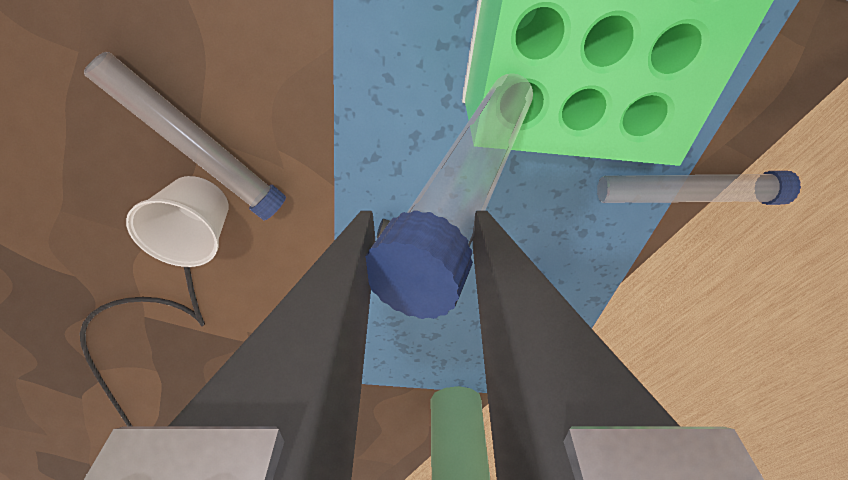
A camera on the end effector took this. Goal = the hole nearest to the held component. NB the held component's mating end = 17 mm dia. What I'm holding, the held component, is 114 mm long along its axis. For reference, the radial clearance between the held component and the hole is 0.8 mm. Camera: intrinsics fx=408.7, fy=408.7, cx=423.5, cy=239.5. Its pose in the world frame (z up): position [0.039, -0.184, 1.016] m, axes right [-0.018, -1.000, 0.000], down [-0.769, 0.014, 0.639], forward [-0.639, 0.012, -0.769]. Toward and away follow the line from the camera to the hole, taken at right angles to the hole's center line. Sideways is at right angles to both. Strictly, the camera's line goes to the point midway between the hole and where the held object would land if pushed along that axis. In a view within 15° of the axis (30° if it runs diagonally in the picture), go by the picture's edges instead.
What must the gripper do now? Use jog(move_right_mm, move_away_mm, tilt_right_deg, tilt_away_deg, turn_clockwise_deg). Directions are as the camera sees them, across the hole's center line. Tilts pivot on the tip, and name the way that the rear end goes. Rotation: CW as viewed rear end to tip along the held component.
jog(1.9, 7.9, 17, 11, 0)
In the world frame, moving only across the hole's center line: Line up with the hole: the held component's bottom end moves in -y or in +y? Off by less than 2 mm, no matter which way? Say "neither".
-y
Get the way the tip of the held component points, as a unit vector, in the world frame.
[-0.01, -0.34, -0.94]
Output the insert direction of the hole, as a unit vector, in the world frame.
[0.00, 0.00, -1.00]
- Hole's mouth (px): (522, 105)
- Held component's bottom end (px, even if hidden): (511, 94)
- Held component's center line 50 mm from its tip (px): (482, 147)
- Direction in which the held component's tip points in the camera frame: [0.34, -0.60, 0.73]
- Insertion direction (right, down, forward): [0.00, -0.64, 0.77]
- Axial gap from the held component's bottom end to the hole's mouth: 2.7 mm
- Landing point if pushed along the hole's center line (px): (510, 91)
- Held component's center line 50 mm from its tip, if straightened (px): (538, 152)
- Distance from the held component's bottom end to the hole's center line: 8.2 mm
